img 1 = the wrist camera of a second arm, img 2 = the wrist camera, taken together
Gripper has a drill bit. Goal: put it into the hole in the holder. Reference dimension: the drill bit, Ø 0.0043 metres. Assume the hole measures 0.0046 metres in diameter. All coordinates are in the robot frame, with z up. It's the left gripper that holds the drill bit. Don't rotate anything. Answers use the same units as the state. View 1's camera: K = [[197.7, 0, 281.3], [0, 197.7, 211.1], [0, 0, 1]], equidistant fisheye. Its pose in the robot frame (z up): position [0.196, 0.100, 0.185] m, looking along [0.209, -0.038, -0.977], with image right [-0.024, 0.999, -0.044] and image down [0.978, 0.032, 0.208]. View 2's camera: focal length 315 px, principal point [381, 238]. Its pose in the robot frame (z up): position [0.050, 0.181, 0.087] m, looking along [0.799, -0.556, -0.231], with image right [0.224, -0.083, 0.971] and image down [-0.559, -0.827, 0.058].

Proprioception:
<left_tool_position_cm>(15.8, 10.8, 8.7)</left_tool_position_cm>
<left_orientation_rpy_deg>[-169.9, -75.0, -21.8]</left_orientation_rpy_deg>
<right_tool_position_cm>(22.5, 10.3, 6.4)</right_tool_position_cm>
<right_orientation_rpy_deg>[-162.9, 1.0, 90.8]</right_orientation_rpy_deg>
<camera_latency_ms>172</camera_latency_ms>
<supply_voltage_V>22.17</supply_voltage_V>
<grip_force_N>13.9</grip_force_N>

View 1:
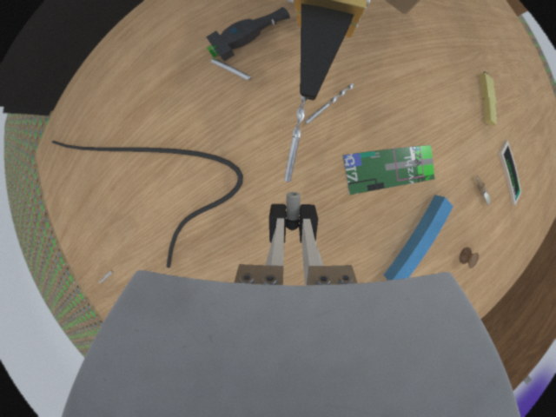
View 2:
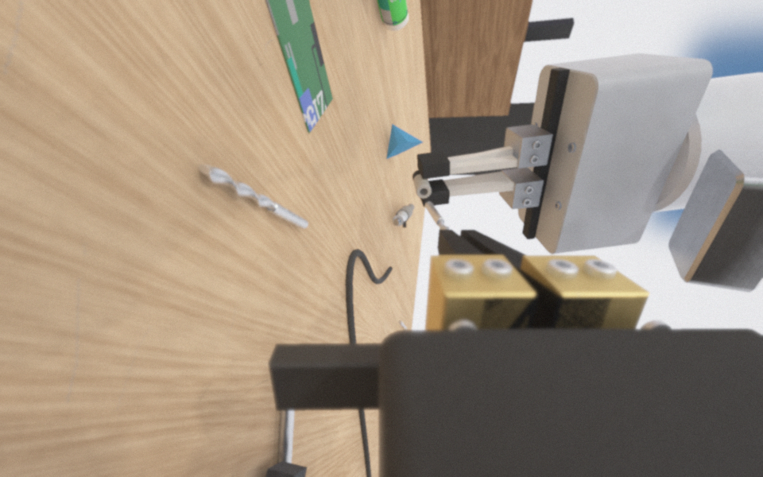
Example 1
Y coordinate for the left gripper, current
10.8 cm
